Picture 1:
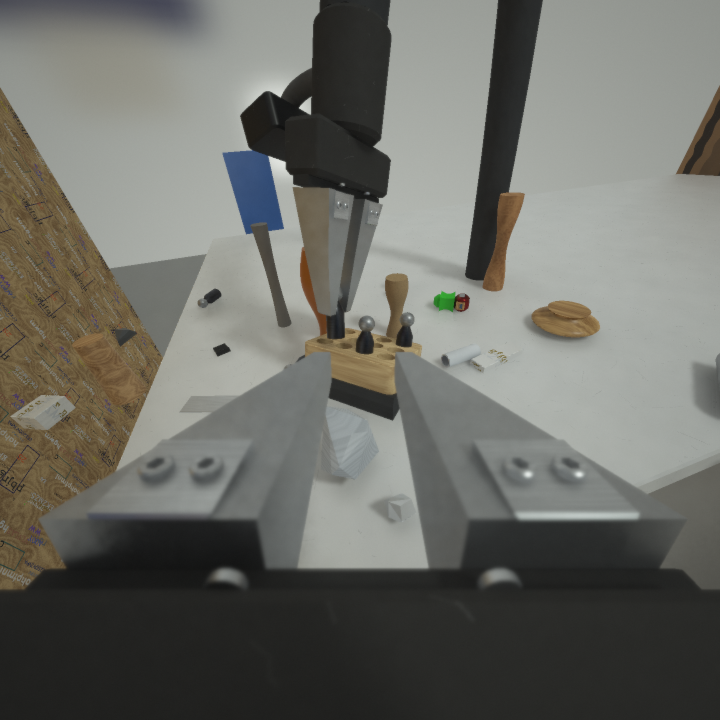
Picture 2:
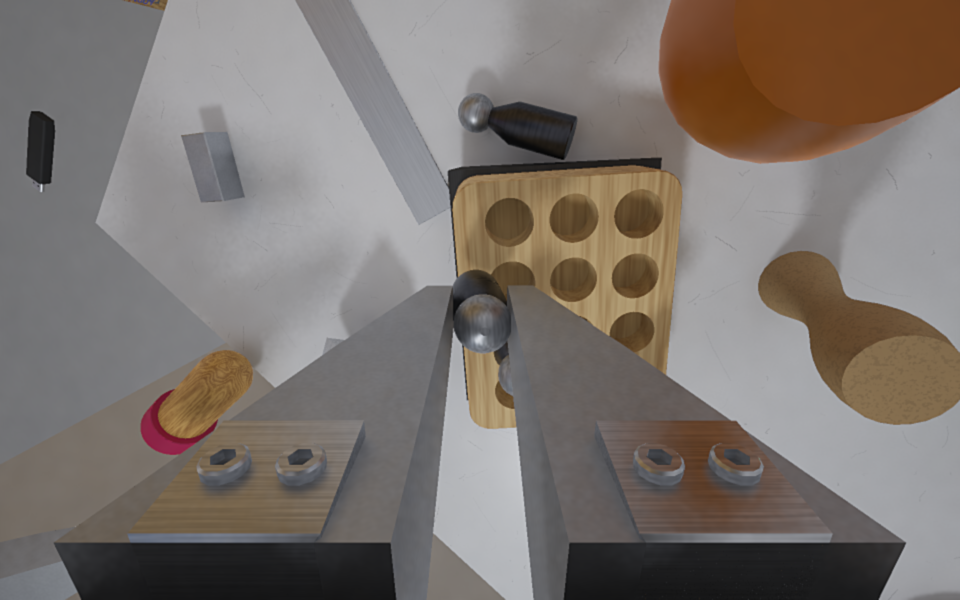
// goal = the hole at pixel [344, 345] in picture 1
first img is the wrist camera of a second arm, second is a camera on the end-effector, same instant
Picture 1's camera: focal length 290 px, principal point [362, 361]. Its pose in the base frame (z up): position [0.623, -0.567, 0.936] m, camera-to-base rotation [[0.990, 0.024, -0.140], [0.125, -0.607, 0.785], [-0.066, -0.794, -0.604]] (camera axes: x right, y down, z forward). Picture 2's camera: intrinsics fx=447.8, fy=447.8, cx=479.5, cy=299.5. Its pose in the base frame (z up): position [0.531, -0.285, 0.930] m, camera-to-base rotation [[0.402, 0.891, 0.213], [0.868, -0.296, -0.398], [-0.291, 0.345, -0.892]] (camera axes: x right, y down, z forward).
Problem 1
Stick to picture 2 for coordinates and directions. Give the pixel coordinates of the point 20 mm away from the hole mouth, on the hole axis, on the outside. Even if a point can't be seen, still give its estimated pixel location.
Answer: [516, 303]
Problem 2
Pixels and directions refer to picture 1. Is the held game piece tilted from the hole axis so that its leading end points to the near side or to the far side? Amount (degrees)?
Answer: Near side, 7°
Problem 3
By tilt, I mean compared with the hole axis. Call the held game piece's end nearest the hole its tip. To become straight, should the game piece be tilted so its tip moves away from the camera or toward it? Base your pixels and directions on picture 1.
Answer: It should be tilted so its tip moves away from the camera.
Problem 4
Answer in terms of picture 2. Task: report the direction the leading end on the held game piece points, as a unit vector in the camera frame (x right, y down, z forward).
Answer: [-0.06, -0.21, 0.98]
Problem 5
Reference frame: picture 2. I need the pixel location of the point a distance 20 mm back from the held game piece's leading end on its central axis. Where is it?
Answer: [478, 306]
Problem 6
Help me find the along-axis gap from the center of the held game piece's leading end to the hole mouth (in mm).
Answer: 11 mm
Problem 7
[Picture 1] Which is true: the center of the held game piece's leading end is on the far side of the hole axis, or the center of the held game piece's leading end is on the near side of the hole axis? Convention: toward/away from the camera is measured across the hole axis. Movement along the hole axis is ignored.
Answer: Near side
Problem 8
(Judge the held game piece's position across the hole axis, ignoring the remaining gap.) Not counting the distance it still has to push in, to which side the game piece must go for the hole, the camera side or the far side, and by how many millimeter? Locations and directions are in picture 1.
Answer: To the far side, 11 mm.
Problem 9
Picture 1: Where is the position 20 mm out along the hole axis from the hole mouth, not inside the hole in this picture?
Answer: [345, 326]
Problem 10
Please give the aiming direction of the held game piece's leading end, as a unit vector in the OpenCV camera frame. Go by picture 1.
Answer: [0.01, 0.96, 0.27]
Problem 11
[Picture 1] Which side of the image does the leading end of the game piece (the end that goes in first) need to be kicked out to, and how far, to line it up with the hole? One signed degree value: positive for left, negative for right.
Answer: 5°
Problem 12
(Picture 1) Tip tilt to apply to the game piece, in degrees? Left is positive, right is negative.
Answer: +5°
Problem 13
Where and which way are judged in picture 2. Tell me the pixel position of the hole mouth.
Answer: [512, 284]
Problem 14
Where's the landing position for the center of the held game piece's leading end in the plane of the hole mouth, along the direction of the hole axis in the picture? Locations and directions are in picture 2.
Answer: [475, 283]
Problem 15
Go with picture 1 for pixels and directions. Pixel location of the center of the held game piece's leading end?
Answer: [336, 337]
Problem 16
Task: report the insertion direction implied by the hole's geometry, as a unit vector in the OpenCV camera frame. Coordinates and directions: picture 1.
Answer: [-0.08, 0.93, 0.37]
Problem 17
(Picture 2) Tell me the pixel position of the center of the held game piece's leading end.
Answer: [475, 293]
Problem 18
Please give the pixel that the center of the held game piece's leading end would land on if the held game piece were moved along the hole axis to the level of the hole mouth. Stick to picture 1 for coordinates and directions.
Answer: [335, 349]
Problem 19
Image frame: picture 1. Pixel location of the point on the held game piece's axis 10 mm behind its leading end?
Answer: [335, 326]
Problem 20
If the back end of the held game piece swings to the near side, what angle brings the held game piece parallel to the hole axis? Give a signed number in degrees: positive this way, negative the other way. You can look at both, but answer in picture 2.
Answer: -8
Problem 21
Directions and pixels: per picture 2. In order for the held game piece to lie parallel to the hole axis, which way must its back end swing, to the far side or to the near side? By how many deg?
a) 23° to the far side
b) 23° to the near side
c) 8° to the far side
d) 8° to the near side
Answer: c
